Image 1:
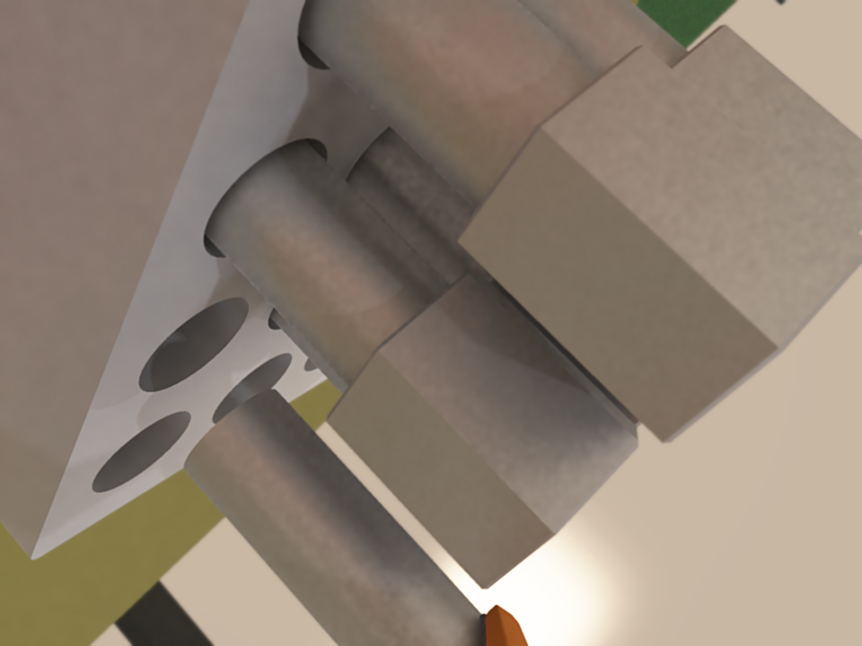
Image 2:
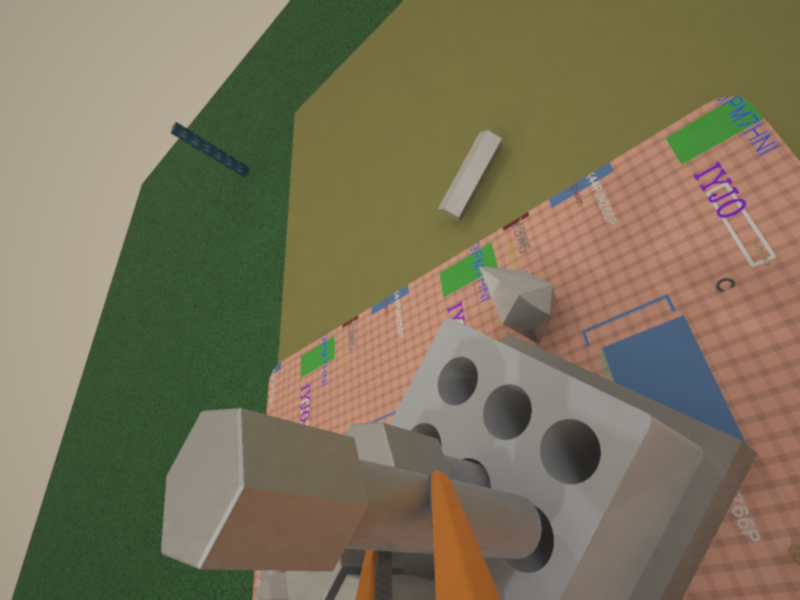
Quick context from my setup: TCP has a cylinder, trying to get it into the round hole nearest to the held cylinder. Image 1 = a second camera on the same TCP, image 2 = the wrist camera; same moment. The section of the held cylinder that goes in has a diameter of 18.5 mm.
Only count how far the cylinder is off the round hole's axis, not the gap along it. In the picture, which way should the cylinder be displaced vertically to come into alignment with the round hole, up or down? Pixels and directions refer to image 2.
Down

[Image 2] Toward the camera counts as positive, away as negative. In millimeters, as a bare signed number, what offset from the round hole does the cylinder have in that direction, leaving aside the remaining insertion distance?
4.3

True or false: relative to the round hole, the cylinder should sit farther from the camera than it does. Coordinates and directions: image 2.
True
